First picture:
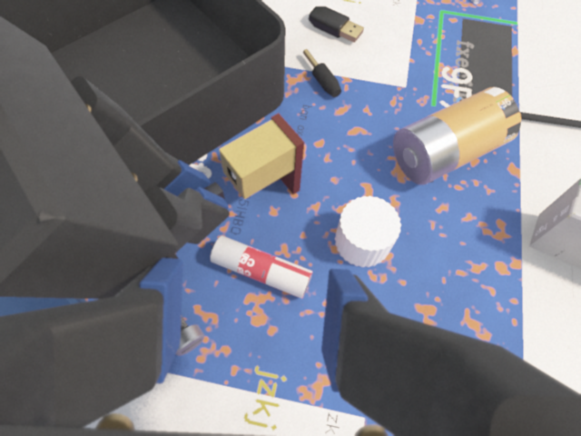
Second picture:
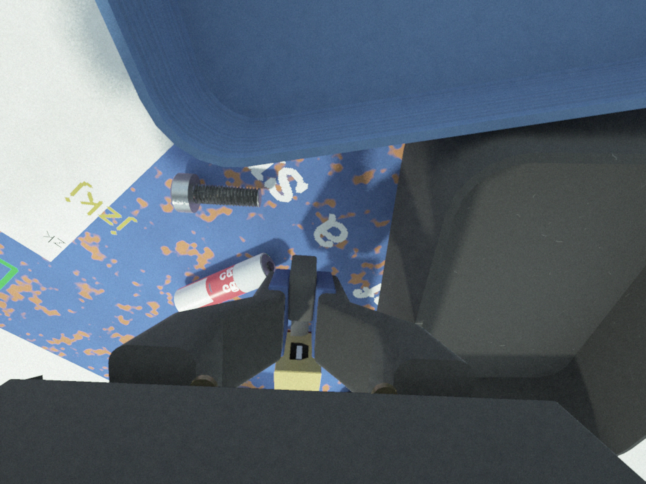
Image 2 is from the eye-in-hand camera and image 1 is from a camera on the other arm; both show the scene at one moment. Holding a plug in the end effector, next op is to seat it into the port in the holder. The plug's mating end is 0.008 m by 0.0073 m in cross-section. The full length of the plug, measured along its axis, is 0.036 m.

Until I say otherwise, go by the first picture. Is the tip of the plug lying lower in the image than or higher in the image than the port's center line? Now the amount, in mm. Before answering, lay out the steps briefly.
Tip at (220, 189), port at (231, 175)
Gap along the axis ≈ 7.6 mm
Pushed straight in, it lands at (233, 182)
Its miss has a component of 6.7 px toward the bottom of the picture
Scale that way ≈ 2.08 px/mm
Offset = 6.7 / 2.08 = 3.2 mm
Answer: Lower, 3.2 mm
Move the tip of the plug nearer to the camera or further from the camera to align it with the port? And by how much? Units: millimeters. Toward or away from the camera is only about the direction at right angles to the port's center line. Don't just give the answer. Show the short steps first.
The first picture: tip at (220, 189), port at (231, 175)
The second picture: tip at (299, 329), port at (299, 351)
Let g be the gap along the axis, d the offset away from the first picture's camera, and s the offset downward in the first picture
s ≈ 3.2 mm
In the first picture it looks 8.4 mm out along the axis: 0.97 g + 0.22 d = 8.4
In the second picture it looks 9.1 mm out along the axis: 0.58 g + 0.71 d + 0.39 s = 9.1
Solving: g = 7.6 mm, d = 4.9 mm
Answer: Nearer, 4.9 mm
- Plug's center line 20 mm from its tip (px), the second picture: (301, 296)
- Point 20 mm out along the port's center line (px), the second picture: (301, 320)
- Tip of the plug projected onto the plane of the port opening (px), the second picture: (298, 340)
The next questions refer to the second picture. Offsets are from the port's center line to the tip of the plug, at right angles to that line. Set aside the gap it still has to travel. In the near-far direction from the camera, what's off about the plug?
It's too far from the camera.
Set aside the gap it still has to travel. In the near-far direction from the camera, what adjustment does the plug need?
Move it nearer the camera.
